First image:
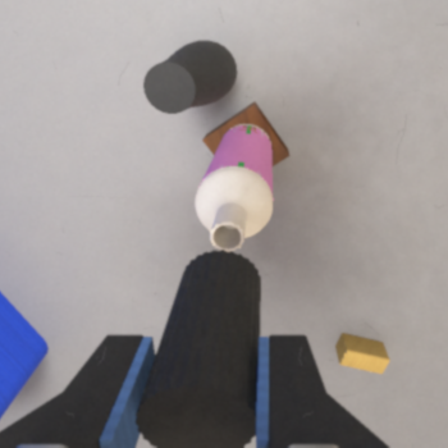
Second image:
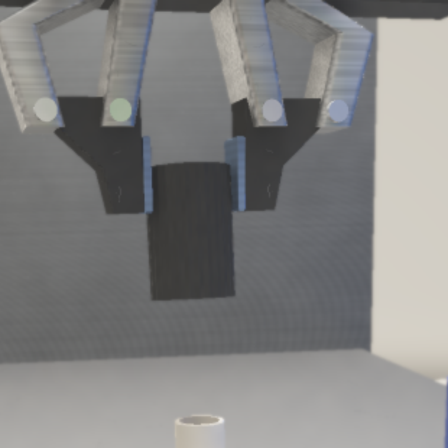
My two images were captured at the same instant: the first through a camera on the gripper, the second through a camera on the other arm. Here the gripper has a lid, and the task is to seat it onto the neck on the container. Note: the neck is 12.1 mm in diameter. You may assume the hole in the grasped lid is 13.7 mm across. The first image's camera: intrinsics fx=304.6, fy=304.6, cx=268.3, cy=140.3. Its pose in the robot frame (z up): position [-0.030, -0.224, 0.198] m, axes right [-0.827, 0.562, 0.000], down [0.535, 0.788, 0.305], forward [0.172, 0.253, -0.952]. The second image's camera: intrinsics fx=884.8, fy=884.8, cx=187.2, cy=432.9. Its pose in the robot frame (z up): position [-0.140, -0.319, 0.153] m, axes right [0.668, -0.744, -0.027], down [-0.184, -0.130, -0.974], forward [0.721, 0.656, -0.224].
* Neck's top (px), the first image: (227, 237)
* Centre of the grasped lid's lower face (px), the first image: (221, 281)
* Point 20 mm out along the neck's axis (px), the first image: (217, 279)
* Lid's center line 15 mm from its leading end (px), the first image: (211, 341)
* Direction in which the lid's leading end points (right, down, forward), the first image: [-0.01, -0.36, 0.93]
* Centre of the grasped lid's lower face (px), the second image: (193, 298)
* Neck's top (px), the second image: (199, 420)
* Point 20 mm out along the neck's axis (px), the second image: (197, 338)
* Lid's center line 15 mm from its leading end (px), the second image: (189, 230)
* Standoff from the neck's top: 3.0 cm
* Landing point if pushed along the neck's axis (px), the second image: (196, 428)
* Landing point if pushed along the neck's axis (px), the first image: (235, 214)
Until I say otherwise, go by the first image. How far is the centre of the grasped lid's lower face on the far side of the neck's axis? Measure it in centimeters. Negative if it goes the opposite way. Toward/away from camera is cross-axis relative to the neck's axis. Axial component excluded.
-0.9
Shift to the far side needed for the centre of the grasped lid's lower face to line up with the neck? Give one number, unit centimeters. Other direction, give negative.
0.9
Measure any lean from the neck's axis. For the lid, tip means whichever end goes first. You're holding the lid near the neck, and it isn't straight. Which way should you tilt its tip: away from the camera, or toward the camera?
away
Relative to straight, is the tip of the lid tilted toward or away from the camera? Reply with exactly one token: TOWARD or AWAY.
TOWARD
